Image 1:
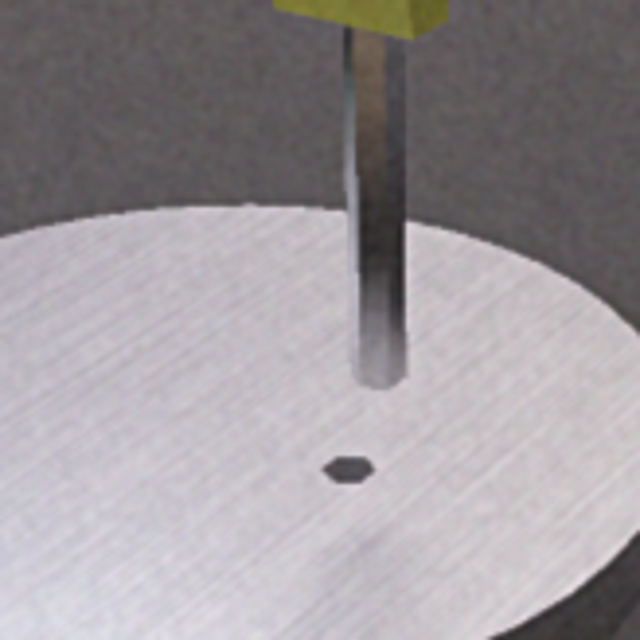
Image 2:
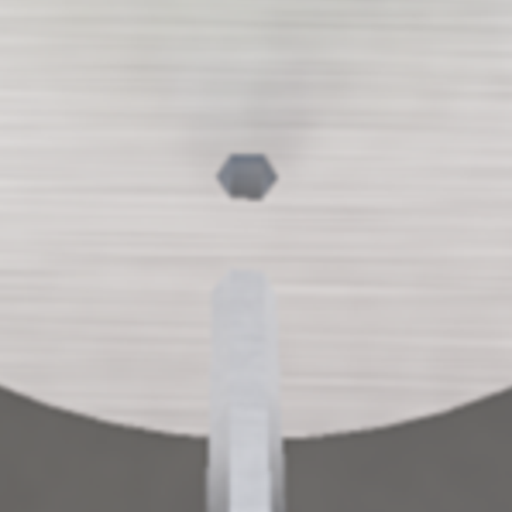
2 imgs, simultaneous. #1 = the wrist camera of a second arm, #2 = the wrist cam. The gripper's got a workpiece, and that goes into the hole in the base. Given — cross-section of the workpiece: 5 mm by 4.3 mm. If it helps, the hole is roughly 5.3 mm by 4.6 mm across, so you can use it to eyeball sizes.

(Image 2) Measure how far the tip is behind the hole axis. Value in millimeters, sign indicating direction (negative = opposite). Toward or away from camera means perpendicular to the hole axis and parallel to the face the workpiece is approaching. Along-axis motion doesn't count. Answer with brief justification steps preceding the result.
Image 2: tip at (244, 290), hole at (247, 176)
Image 1: tip at (378, 379), hole at (349, 469)
Let g be the gap along the axis, d the offset away from image 2's camera, and s the offset to the right in image 2
s ≈ -0.1 mm
In image 2 it looks 8.7 mm out along the axis: 0.54 g + 0.84 d = 8.7
In image 1 it looks 7.8 mm out along the axis: 0.85 g - 0.31 d + 0.43 s = 7.8
Solving: g = 10.5 mm, d = 3.6 mm
So: 3.6

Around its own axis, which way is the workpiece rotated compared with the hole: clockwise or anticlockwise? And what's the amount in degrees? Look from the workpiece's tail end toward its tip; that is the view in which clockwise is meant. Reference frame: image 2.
5 deg clockwise

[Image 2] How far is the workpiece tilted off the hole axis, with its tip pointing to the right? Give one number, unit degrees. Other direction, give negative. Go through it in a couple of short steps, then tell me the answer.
Tip at (244, 290)
20 mm back along its center line: (246, 469)
If it were straight, that would be at (242, 469)
The difference has a component of 4.1 px to the right
At about 14.95 px/mm, that's 4.1 / 14.95 = 0.3 mm
Its tail end leans asin(0.3 / 20) = 1° that way, so its tip points to the left
So: -1

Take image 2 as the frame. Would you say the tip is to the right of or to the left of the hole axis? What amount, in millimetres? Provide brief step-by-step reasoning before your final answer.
Tip at (244, 290), hole at (247, 176)
Gap along the axis ≈ 10.6 mm
Pushed straight in, it lands at (245, 213)
Its miss has a component of 1.5 px to the left
Scale that way ≈ 12.17 px/mm
Offset = 1.5 / 12.17 = 0.1 mm
So: 0.1 mm left

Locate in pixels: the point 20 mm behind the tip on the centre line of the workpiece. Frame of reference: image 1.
(375, 166)

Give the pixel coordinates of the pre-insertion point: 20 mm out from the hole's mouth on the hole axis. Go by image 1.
(342, 272)

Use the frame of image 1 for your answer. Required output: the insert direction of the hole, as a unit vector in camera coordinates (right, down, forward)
[0.04, 0.82, 0.57]

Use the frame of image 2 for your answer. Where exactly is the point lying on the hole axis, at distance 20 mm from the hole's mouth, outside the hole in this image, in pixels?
(245, 328)

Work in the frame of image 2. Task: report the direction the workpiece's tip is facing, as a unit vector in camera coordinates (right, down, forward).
[0.00, -0.40, 0.92]

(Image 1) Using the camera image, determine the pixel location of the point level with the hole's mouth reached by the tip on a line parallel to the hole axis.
(381, 481)

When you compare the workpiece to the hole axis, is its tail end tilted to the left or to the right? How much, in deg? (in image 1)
0 deg
